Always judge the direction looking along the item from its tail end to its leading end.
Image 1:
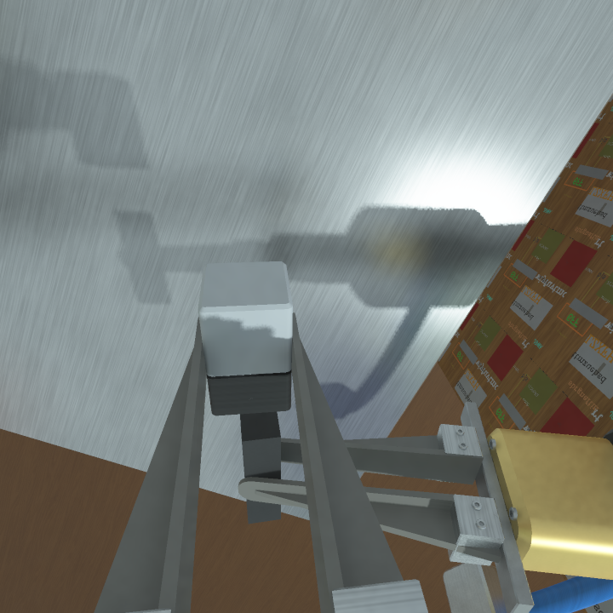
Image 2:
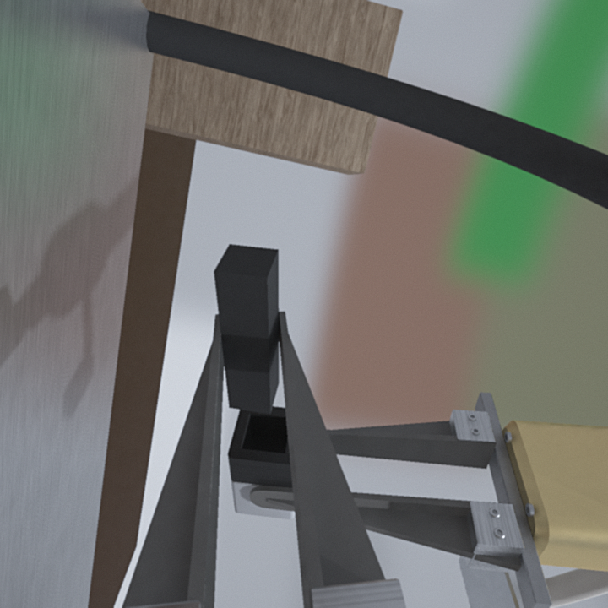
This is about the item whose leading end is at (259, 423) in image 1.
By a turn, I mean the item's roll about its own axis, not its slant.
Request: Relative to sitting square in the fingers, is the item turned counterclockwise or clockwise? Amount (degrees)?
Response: clockwise, 15 degrees

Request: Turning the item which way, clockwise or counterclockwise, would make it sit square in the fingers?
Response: counterclockwise

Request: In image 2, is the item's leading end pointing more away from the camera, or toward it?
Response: away
